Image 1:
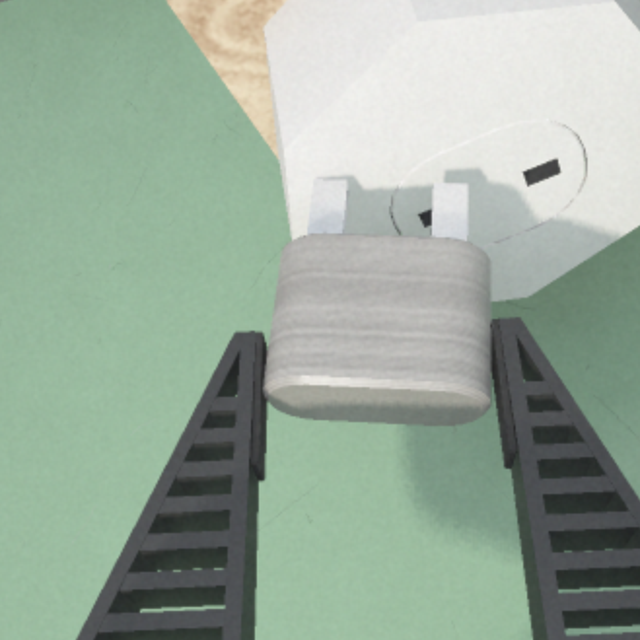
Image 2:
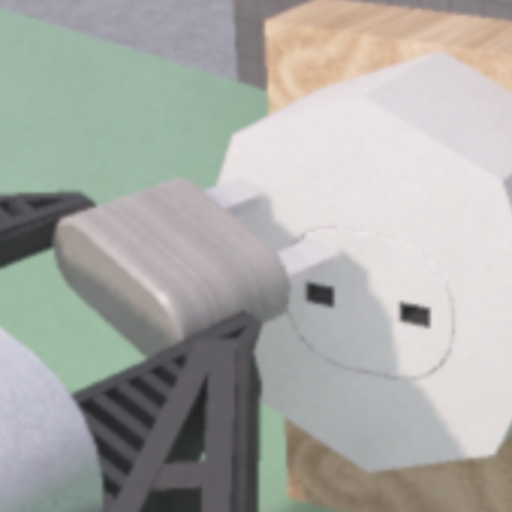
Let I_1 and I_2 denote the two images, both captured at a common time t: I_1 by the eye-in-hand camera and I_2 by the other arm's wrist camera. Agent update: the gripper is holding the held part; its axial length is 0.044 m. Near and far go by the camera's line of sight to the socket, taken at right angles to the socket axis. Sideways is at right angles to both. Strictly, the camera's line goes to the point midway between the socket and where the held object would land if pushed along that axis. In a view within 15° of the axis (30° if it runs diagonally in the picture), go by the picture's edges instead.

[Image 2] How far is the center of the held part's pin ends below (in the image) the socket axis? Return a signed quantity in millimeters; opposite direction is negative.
-22.7
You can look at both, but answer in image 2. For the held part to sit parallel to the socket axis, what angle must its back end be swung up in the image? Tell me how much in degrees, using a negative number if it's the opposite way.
-9
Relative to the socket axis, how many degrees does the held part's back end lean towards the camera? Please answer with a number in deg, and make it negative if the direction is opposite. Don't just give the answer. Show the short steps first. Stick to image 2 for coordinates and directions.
If it were straight, the held part would be seen about 38° from end-on
It's seen about 51° from end-on
Its back end leans 51 - 38 = 13° farther from the camera, so its leading end points closer to the camera
=> -13
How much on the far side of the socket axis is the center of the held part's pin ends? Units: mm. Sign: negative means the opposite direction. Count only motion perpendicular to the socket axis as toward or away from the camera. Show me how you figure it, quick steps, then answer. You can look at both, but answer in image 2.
Image 2: leading end at (287, 222), socket at (366, 304)
Image 1: leading end at (390, 186), socket at (488, 193)
Let g be the gap along the axis, d the offset away from image 2's camera, and s the offset downward in image 2
s ≈ -22.7 mm
In image 2 it looks 2.3 mm out along the axis: 0.6 g + 0.79 d + 0.05 s = 2.3
In image 1 it looks -16.4 mm across the axis (right is positive): -0.74 d + 0.67 s = -16.4
Solving: g = 3.6 mm, d = 1.6 mm
=> 1.6
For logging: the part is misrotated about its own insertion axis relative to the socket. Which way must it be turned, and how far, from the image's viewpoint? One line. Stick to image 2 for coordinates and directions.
counterclockwise 20 degrees
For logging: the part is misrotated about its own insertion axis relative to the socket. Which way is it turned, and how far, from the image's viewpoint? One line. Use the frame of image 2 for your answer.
clockwise 20 degrees
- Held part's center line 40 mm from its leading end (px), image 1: (377, 382)
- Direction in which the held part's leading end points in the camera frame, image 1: [0.07, -0.90, 0.42]
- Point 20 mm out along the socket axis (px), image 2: (317, 343)
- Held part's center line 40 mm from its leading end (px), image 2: (130, 286)
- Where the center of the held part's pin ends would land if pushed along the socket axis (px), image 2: (296, 216)
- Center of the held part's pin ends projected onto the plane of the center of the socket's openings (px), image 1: (387, 172)
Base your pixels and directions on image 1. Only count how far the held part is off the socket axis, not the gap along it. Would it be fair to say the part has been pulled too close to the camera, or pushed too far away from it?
pulled
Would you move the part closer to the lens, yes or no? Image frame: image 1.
No
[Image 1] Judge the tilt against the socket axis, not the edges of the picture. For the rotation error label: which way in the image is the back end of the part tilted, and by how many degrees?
Left, 15°
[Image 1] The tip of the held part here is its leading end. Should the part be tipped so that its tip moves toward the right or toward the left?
Its tip should move toward the left.
